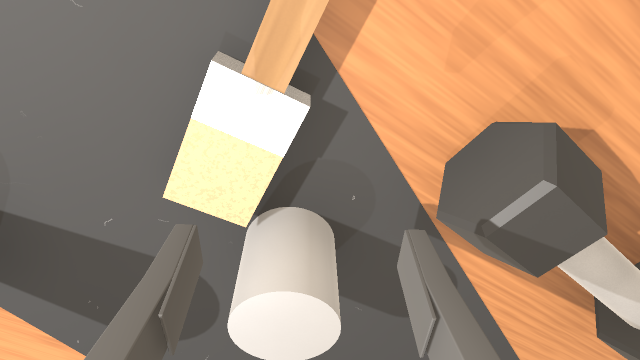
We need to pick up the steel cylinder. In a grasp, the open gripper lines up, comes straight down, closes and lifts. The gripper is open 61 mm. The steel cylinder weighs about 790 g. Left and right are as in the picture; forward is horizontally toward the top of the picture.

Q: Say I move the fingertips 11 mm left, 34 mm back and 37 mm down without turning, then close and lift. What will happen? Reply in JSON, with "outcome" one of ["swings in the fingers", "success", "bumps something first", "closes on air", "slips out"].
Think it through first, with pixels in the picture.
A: Open fingertips: (209, 244) and (350, 247)
Their height above the table: 34 mm
Way in: clear.
The fingers overlap it by 21 mm from their tips.
They meet a corner or a slope.
That's too steep for friction to hold.
Answer: {"outcome": "slips out"}
